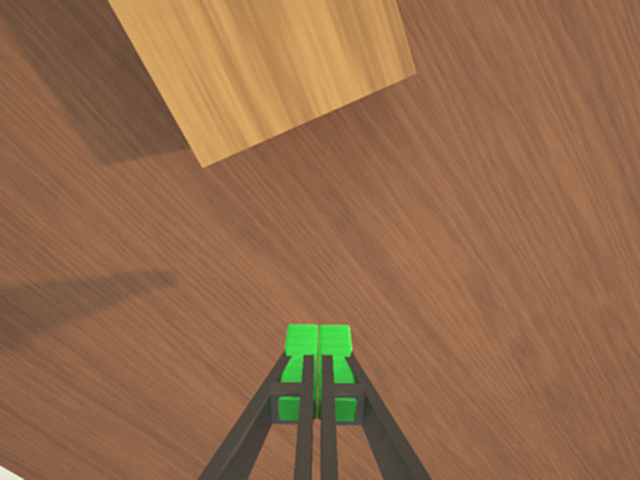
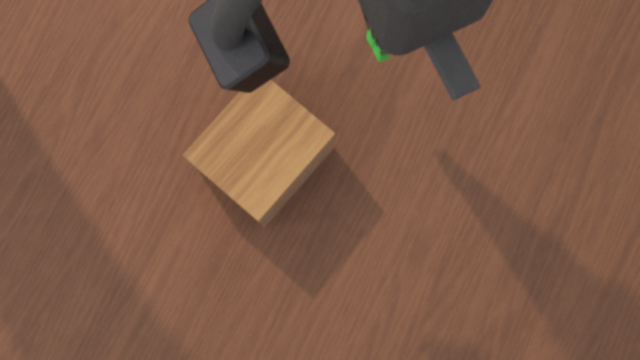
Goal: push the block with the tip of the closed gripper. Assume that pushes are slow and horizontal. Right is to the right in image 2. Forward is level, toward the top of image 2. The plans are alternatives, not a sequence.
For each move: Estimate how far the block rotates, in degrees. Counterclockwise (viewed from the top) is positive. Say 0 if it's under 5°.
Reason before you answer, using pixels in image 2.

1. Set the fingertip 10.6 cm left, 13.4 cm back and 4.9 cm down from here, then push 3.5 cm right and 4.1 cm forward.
Center of mass: [262, 151]
Path: [209, 276] to [265, 211]
Looking along the push, its line passes 2.6 cm right of the center of mass.
Pushing on the right turns it counterclockwise.
Answer: 10

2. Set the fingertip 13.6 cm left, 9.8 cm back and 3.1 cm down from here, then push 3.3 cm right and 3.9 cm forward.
Center of mass: [262, 151]
Path: [156, 217] to [210, 155]
Looking along the push, its line passes 2.2 cm left of the center of mass.
Pushing on the left turns it clockwise.
Answer: -16

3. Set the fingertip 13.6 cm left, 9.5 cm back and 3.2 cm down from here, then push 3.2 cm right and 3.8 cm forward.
Center of mass: [262, 151]
Path: [157, 212] to [210, 152]
Looking along the push, its line passes 2.3 cm left of the center of mass.
Pushing on the left turns it clockwise.
Answer: -16
